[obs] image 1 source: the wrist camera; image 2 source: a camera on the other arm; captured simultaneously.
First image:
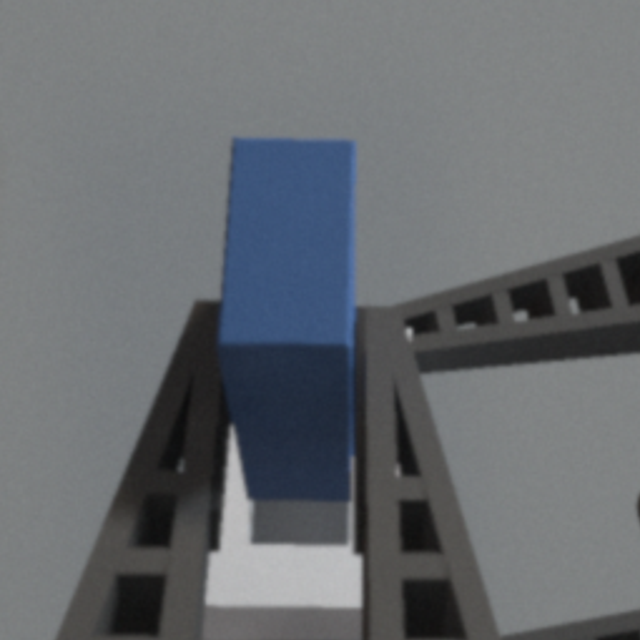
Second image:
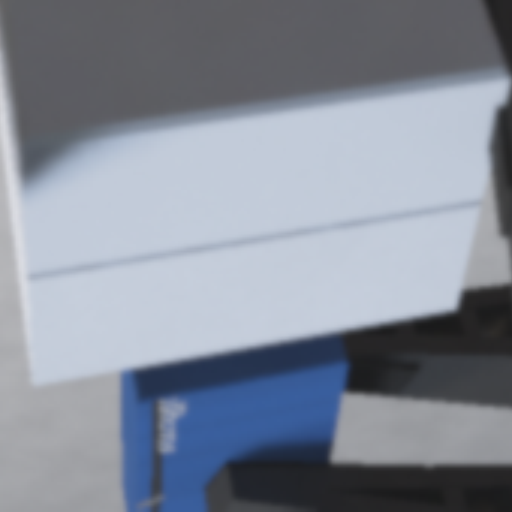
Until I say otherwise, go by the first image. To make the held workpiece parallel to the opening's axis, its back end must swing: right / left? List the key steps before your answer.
Leading end at [303, 412]
30 mm back along its center line: [292, 283]
If it were straight, that would be at [306, 279]
The difference has a component of 13.8 px left
At about 12.13 px/mm, that's 13.8 / 12.13 = 1.1 mm
Its back end leans asin(1.1 / 30) = 2° that way, so its leading end points right
=> right

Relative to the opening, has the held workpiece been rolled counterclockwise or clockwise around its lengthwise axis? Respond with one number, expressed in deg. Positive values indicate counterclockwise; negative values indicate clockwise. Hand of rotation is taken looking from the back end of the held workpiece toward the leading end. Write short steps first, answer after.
Across its leading end, its midline runs from [252, 412] to [353, 413]
Matched to the opening, that would run from [252, 412] to [353, 413]
So it's rolled about 0°
=> 0

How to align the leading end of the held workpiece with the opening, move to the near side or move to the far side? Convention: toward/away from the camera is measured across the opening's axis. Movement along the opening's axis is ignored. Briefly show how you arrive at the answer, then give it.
The first image: leading end at [303, 412], opening at [301, 459]
The second image: leading end at [233, 329], opening at [222, 212]
Let g be the gap along the axis, d the offset away from the first image's camera, and s the offset to the right in the first image
s ≈ 0.0 mm
In the first image it looks 4.6 mm out along the axis: 0.34 g + 0.94 d = 4.6
In the second image it looks 9.9 mm out along the axis: 0.55 g + 0.19 d + 0.81 s = 9.9
Solving: g = 18.6 mm, d = -1.8 mm
=> far side
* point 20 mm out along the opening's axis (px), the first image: [303, 390]
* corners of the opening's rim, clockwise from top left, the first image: [256, 376], [353, 379], [349, 546], [246, 544]
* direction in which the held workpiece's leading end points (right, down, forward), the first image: [-0.07, 0.49, 0.87]
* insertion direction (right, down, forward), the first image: [-0.11, 0.50, 0.86]
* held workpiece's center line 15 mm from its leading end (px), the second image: [227, 408]
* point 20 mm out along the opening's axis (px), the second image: [212, 341]
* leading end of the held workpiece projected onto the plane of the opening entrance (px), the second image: [243, 209]
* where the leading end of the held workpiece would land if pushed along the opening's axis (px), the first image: [301, 474]

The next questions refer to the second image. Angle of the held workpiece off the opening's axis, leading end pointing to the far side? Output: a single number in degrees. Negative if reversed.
-2

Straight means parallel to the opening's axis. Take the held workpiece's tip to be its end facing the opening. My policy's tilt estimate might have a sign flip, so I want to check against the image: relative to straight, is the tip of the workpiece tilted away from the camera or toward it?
The tip is tilted toward the camera.
